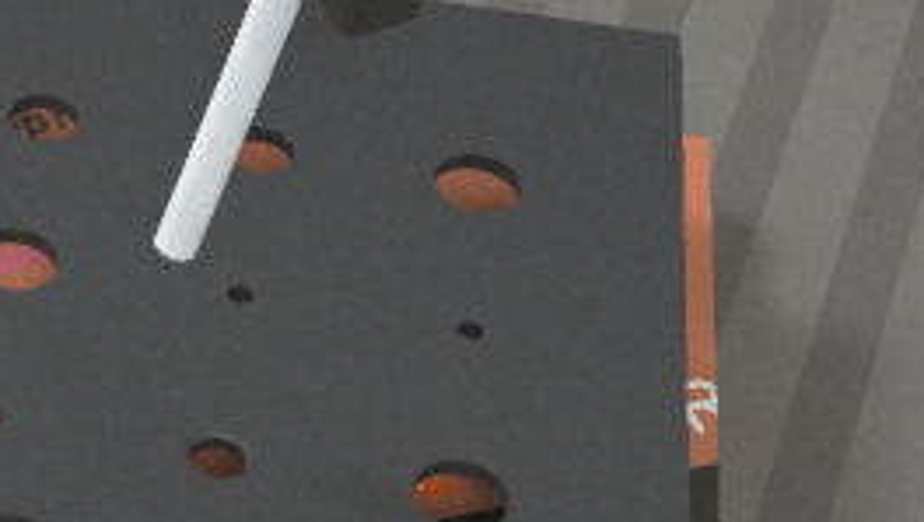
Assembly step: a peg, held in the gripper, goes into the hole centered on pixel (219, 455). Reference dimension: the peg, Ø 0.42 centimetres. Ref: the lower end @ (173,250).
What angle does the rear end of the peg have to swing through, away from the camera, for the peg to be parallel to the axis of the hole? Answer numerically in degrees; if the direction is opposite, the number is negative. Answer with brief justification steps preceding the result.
If it were straight, the peg would be seen about 48° from end-on
It's seen about 56° from end-on
Its rear end leans 56 - 48 = 8° away from the camera, so its lower end points toward the camera
=> -8

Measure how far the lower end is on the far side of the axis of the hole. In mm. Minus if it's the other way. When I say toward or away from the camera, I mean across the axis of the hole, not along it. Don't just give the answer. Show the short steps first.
Lower end at (173,250), hole at (219,455)
Gap along the axis ≈ 19.2 mm
Pushed straight in, it lands at (149,388)
Its miss has a component of 52.6 px away from the camera
Scale that way ≈ 6.99 px/mm
Offset = 52.6 / 6.99 = 7.5 mm
=> 7.5
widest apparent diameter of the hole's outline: 57 px
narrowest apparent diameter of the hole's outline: 39 px
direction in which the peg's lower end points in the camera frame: [-0.22, 0.74, 0.63]
